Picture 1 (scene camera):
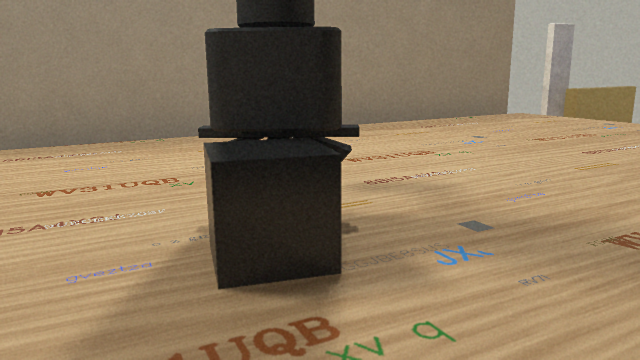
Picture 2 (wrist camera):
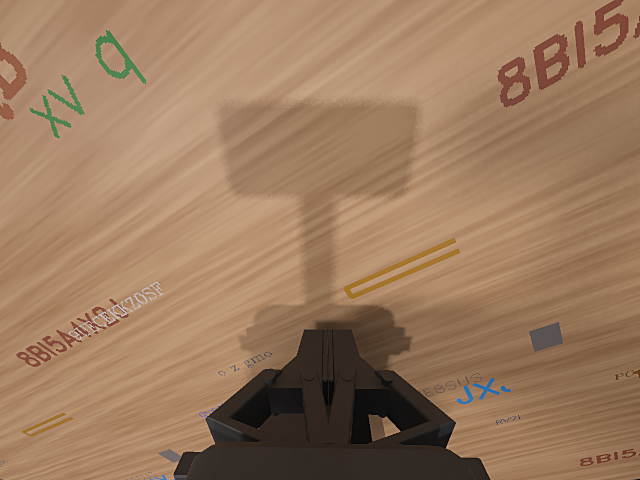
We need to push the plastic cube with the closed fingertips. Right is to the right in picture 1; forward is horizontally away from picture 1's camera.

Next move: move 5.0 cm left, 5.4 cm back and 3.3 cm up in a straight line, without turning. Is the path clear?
No
